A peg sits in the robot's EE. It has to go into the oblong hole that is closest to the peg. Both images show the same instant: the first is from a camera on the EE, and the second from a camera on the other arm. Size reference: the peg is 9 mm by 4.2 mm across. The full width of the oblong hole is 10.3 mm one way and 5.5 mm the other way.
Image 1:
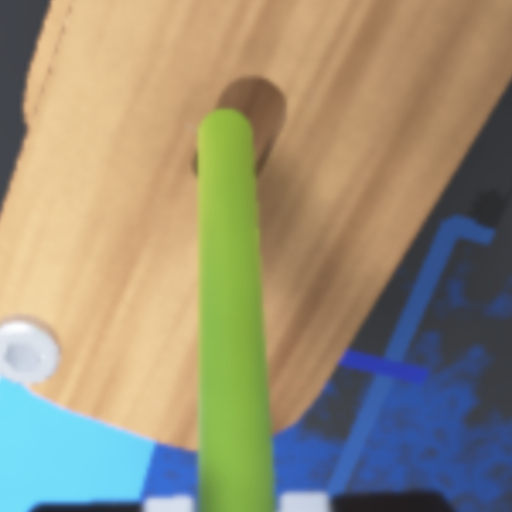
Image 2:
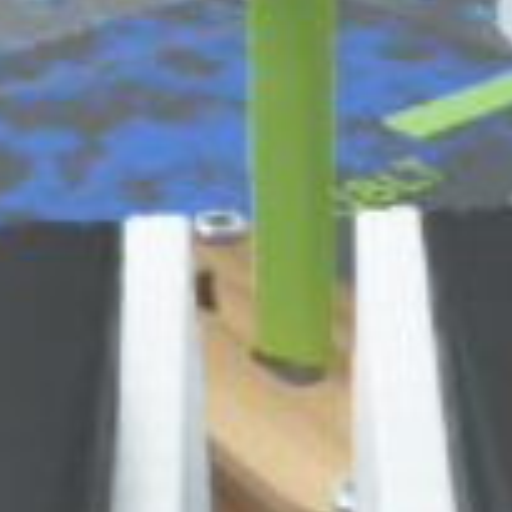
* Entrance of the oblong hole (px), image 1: [239, 138]
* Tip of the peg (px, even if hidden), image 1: [226, 164]
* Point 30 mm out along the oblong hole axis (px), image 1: [232, 376]
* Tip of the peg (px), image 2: [292, 355]
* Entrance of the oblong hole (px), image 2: [287, 363]
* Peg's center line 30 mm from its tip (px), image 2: [290, 78]
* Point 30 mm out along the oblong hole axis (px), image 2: [300, 99]
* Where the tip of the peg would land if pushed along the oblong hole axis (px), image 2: [292, 370]
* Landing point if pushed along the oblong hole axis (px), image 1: [226, 151]
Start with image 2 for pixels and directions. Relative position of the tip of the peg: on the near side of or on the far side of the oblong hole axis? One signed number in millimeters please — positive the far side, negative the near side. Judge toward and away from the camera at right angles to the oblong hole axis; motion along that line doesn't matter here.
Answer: -1
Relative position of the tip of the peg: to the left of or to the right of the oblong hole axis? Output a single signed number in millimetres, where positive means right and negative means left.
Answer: 0
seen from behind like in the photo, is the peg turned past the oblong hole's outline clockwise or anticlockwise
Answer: anticlockwise
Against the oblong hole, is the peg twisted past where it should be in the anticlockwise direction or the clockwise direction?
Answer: anticlockwise
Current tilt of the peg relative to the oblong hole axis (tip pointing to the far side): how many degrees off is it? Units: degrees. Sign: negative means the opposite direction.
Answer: -4.0
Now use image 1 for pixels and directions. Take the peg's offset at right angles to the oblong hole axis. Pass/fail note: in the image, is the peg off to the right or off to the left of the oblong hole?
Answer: Off to the left
